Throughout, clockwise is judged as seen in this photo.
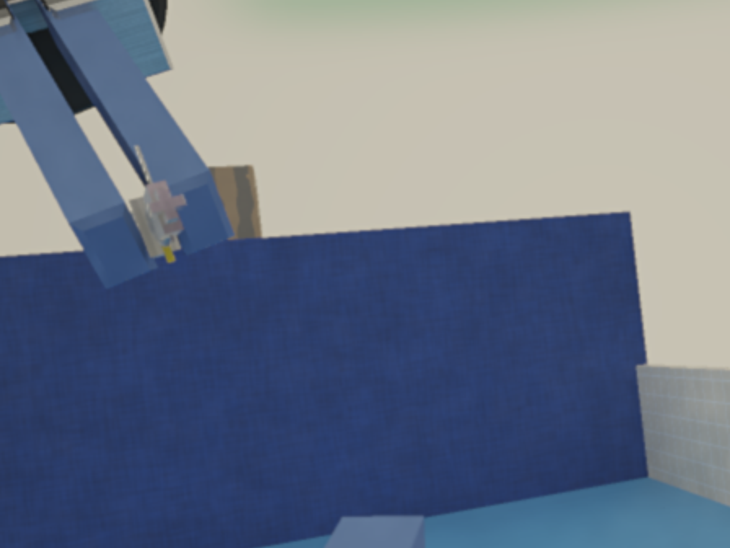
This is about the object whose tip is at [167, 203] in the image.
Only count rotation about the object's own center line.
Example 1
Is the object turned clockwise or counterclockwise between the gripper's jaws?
Clockwise
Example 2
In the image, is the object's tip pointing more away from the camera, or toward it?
Toward
